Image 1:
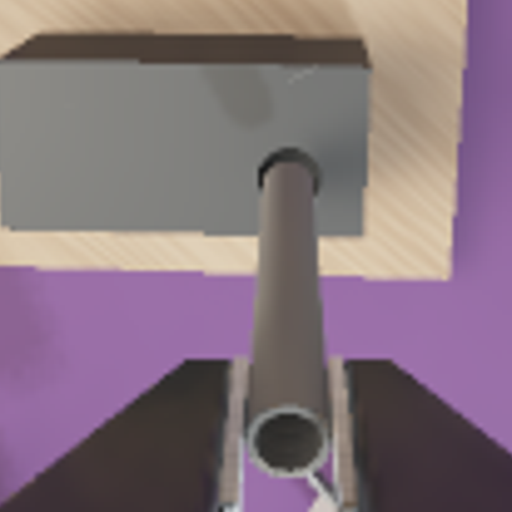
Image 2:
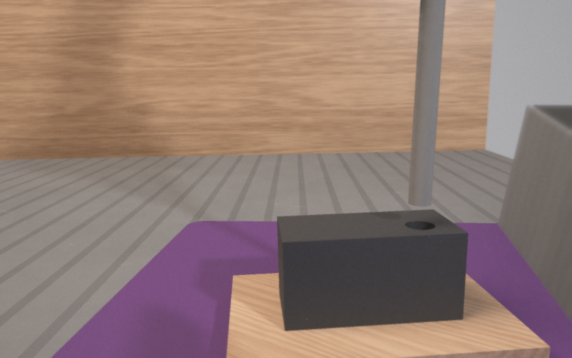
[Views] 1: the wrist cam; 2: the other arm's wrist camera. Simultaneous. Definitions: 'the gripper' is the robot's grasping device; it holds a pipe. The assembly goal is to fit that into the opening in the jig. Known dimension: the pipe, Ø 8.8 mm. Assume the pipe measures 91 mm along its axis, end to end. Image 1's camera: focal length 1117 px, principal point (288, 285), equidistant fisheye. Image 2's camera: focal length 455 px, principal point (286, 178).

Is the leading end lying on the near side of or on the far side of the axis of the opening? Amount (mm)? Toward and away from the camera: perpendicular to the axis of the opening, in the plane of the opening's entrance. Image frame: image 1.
1 mm to the near side
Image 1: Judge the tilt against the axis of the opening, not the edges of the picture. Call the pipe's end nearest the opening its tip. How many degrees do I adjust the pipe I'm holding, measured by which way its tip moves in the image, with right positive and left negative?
2°
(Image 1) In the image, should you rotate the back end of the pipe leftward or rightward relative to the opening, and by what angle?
Leftward, 2°
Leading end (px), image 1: (288, 185)
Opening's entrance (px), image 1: (289, 178)
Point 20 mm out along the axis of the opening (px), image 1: (286, 211)
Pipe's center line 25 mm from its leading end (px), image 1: (288, 231)
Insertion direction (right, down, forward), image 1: [0.03, -0.37, 0.93]
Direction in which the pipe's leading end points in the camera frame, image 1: [0.00, -0.37, 0.93]
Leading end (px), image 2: (419, 203)
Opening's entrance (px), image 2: (420, 225)
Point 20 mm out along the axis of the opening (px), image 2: (421, 175)
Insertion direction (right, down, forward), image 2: [0.02, 0.98, 0.21]
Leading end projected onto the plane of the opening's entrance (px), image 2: (418, 224)
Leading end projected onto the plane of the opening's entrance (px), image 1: (289, 172)
